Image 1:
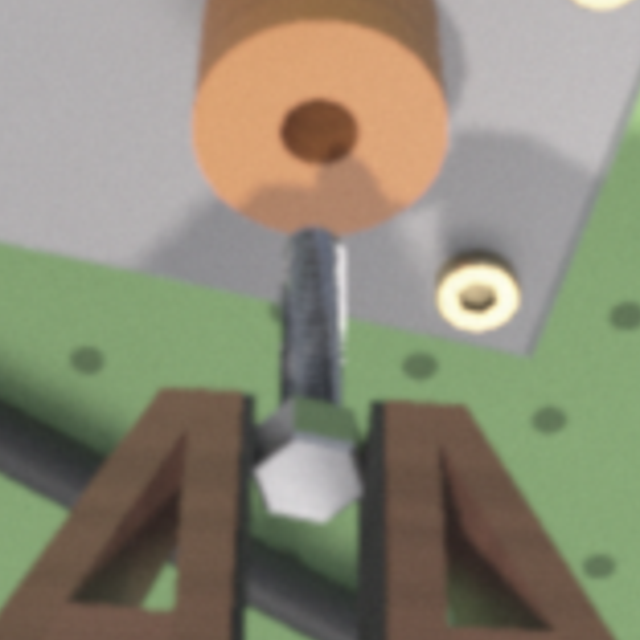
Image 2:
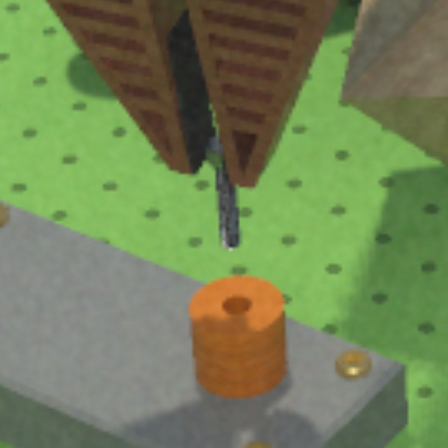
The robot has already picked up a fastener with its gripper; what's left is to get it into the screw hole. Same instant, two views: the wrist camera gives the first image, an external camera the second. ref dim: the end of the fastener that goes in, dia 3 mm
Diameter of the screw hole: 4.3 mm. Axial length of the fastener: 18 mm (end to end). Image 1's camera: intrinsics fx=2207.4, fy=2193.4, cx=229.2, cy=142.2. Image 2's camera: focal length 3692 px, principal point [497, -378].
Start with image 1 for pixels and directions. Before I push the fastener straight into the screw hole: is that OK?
Yes. It's lined up and straight, so push it straight in.
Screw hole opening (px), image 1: [319, 132]
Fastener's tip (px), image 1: [313, 248]
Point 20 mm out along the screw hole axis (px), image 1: [318, 361]
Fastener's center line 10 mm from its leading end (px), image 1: [311, 373]
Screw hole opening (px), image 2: [236, 305]
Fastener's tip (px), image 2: [230, 243]
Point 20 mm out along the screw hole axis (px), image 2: [228, 192]
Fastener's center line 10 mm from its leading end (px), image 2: [226, 186]
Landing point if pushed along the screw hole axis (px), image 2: [235, 304]
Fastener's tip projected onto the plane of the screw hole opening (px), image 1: [314, 131]
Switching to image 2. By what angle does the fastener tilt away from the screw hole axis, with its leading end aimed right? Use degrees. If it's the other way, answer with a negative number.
0
